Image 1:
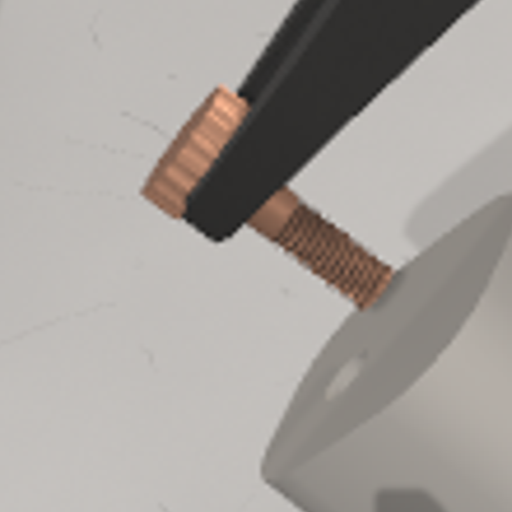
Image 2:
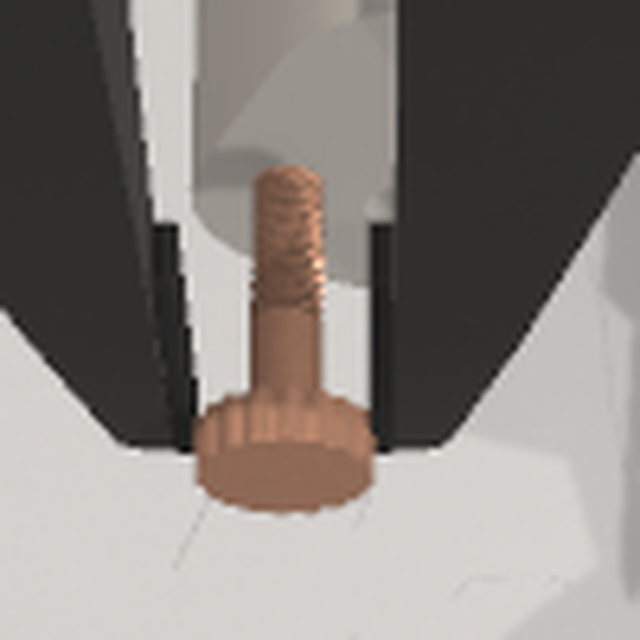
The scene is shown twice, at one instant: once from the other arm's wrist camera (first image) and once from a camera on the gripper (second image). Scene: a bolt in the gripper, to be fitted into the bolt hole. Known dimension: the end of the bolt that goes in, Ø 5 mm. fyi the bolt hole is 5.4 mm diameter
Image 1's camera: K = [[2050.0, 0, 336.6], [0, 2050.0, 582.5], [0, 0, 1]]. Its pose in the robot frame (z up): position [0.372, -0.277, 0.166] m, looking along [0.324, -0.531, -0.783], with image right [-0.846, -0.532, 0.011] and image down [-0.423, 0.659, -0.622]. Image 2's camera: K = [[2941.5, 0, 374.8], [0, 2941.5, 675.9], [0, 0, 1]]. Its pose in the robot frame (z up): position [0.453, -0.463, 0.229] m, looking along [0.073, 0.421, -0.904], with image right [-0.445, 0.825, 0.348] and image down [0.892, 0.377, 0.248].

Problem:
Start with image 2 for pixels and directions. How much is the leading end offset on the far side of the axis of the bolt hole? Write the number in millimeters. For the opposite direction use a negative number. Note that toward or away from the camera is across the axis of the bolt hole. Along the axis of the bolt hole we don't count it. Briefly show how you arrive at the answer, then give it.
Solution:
Image 2: leading end at (288, 183), bolt hole at (403, 208)
Image 1: leading end at (377, 290), bolt hole at (345, 376)
Let g be the gap along the axis, d the offset away from image 2's camera, and s the offset to the right in image 2
s ≈ -8.0 mm
In image 2 it looks -1.8 mm out along the axis: 0.84 g + 0.55 d + 0.01 s = -1.8
In image 1 it looks -7.8 mm across the axis (down is positive): 0.93 d + 0.37 s = -7.8
Solving: g = 1.4 mm, d = -5.2 mm
Final answer: -5.2
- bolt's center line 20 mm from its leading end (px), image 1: (202, 155)
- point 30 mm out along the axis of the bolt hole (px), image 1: (82, 156)
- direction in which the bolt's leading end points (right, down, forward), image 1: [0.78, 0.56, 0.28]
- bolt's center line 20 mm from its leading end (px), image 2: (284, 446)
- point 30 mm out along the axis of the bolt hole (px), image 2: (405, 590)
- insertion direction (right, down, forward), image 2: [0.00, -0.91, 0.41]
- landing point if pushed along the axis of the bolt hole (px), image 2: (288, 165)
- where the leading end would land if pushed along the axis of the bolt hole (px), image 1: (389, 300)
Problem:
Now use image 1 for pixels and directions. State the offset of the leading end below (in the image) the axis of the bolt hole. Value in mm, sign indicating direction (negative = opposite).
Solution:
-7.7
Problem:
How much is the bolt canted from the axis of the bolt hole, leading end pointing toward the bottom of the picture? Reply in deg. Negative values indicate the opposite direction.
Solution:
-3
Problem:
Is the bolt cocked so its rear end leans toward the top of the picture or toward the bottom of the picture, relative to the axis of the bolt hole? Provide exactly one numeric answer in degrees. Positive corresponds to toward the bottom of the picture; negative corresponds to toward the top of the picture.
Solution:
3
